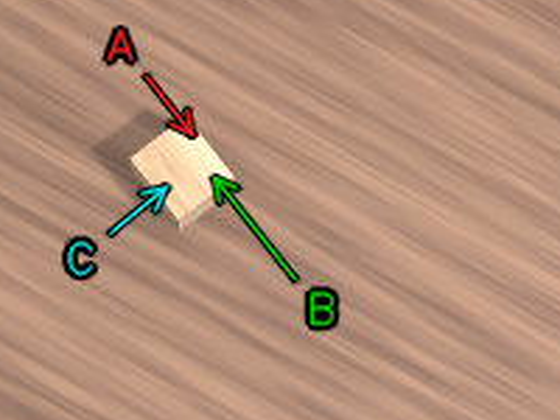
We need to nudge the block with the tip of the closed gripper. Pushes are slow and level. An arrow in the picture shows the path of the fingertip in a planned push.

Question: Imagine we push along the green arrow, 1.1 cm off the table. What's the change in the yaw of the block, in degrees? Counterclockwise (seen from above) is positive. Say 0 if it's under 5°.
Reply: 22
